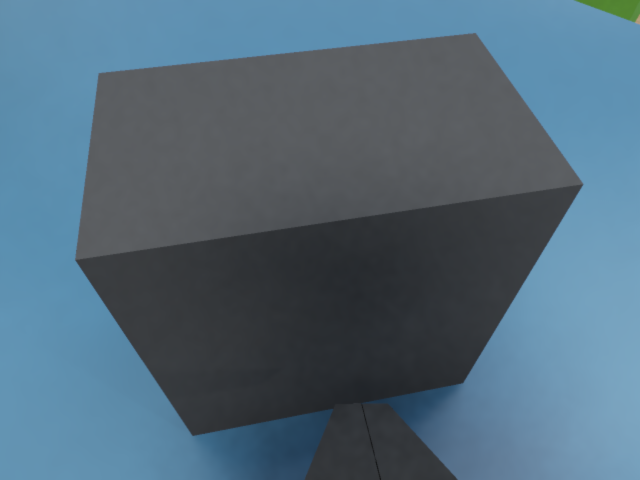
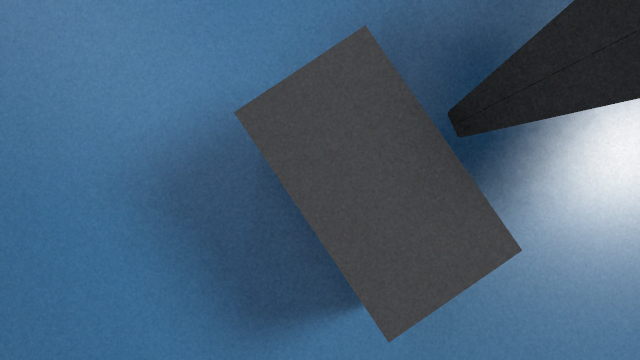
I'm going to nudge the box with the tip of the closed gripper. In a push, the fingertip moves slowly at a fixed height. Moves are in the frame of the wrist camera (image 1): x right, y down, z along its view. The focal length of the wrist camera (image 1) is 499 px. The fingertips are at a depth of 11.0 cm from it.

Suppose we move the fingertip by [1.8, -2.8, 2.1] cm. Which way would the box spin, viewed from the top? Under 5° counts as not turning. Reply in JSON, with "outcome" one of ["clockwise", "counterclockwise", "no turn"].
{"outcome": "counterclockwise"}

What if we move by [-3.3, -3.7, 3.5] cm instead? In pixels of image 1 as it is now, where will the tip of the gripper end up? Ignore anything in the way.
[235, 244]

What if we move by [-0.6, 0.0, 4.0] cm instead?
[331, 367]
